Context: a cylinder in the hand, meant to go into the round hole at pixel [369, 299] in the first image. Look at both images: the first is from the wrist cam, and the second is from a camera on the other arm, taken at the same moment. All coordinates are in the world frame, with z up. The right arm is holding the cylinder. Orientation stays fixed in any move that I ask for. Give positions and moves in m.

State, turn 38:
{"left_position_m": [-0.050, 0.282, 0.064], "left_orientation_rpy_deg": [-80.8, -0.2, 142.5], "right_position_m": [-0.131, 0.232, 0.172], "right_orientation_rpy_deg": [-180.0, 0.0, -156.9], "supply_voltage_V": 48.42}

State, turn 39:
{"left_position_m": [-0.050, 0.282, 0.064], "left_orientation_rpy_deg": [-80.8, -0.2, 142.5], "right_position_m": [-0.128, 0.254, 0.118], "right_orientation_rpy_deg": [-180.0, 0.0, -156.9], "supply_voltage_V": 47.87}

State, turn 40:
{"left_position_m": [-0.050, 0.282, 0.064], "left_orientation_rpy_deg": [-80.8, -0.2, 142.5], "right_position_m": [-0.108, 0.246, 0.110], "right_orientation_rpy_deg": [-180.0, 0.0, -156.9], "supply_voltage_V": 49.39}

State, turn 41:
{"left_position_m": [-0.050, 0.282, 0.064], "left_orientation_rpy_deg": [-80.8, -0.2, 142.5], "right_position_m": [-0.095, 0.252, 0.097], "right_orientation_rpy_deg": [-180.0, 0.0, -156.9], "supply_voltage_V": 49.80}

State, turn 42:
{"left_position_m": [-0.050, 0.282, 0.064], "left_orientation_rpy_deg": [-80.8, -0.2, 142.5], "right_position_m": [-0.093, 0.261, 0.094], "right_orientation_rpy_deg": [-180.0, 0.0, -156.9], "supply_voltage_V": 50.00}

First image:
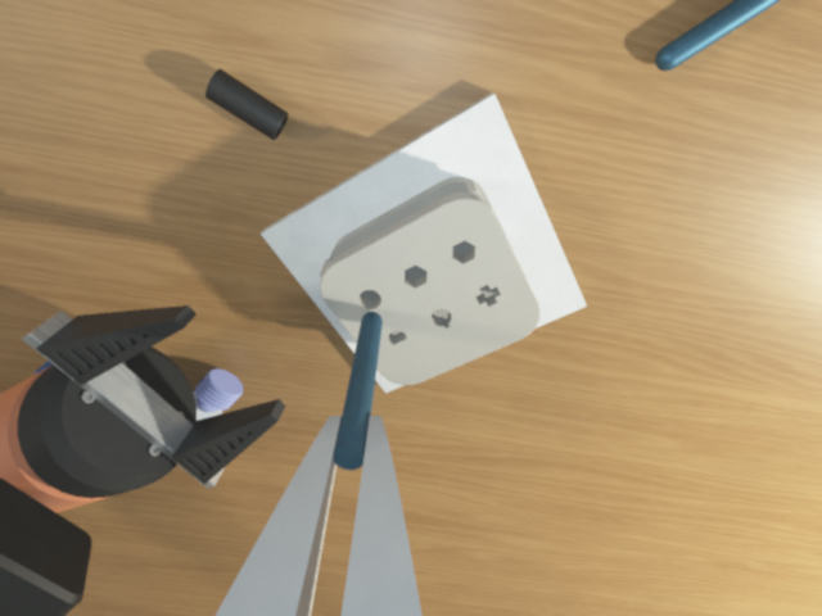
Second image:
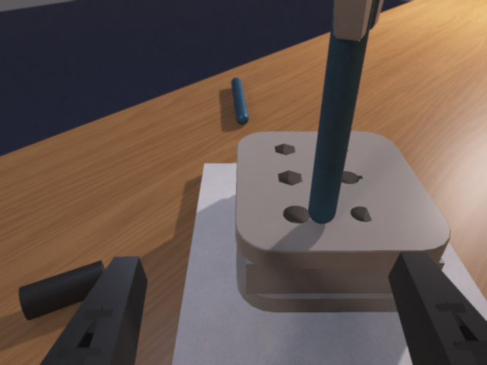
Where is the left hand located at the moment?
[-0.050, 0.282, 0.064]
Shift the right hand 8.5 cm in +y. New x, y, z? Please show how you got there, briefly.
Now at [-0.093, 0.261, 0.094]
Move by [0.000, 0.085, 0.000]
x: -0.093 + 0.000 = -0.093
y: 0.261 + 0.085 = 0.346
z: 0.094 + 0.000 = 0.094
=> [-0.093, 0.346, 0.094]
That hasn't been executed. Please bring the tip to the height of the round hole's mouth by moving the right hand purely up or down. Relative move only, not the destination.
[0.000, 0.000, 0.000]
